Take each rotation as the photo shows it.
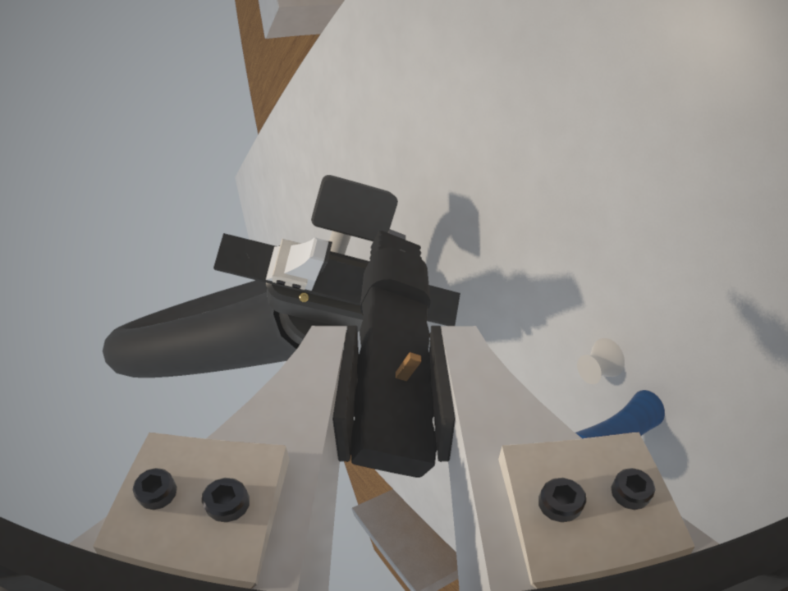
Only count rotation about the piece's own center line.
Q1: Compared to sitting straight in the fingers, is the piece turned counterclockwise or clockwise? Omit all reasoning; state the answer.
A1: Clockwise
